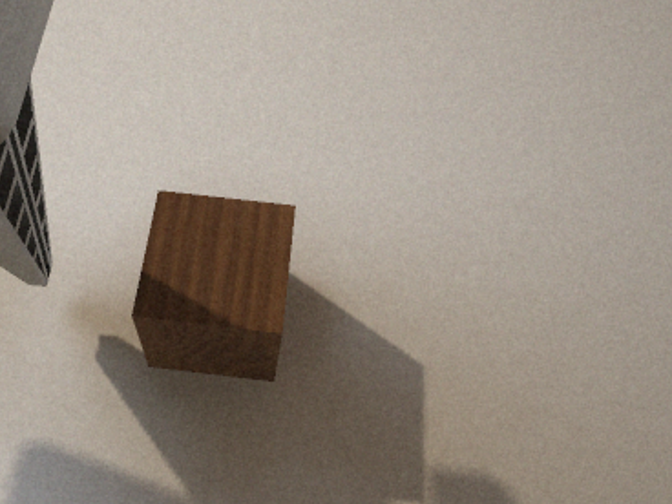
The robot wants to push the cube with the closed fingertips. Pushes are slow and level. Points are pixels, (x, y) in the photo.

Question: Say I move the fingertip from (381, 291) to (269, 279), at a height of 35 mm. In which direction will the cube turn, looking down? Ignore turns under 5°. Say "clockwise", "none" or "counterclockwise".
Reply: none
